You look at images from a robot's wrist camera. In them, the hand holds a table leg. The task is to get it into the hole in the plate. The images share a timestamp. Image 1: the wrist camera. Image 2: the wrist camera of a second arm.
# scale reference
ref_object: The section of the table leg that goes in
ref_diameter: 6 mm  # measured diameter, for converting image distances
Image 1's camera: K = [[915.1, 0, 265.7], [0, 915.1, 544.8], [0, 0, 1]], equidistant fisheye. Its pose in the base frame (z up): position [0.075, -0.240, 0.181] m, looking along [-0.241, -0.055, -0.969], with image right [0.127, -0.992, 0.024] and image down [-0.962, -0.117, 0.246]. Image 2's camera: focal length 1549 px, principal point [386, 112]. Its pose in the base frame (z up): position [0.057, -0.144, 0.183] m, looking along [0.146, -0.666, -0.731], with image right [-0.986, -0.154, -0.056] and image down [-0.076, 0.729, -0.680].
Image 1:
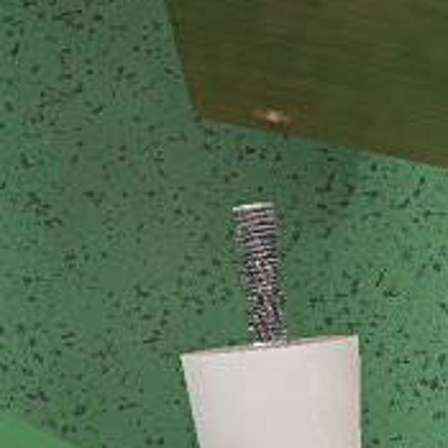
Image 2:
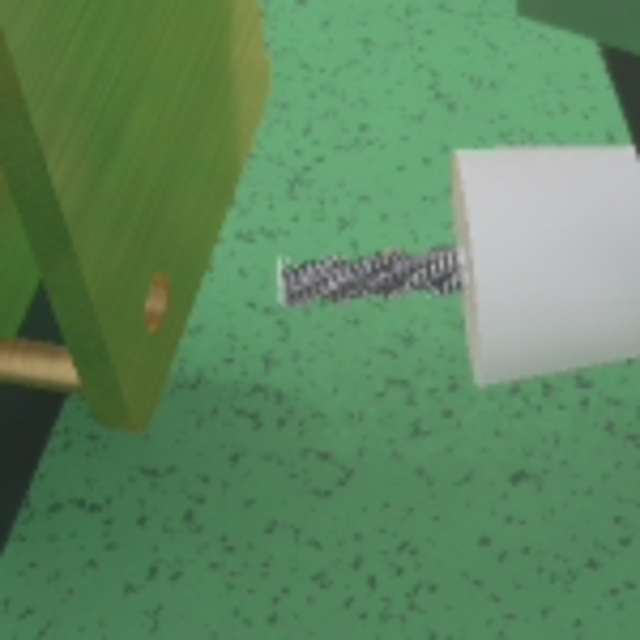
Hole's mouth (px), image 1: [270, 115]
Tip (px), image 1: [253, 206]
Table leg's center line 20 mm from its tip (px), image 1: [269, 345]
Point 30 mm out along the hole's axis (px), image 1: [232, 310]
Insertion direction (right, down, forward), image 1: [0.18, -0.95, -0.24]
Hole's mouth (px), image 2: [156, 300]
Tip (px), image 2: [279, 285]
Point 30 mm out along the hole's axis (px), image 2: [420, 339]
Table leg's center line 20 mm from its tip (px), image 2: [465, 266]
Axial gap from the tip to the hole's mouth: 15 mm
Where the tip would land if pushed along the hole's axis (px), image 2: [147, 266]
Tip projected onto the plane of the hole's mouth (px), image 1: [272, 106]

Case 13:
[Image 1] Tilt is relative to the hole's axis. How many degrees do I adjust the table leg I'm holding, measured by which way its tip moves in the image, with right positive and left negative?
17.1°

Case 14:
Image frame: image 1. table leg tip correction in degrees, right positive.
17.1

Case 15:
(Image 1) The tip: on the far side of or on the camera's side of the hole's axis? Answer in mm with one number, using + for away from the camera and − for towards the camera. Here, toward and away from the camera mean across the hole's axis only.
-6

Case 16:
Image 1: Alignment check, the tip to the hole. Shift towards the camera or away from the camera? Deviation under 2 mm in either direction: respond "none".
Away

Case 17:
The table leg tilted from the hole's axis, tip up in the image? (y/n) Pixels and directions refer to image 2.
No

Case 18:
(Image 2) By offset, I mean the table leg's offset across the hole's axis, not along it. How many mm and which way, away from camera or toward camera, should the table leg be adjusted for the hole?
5 mm away from the camera.
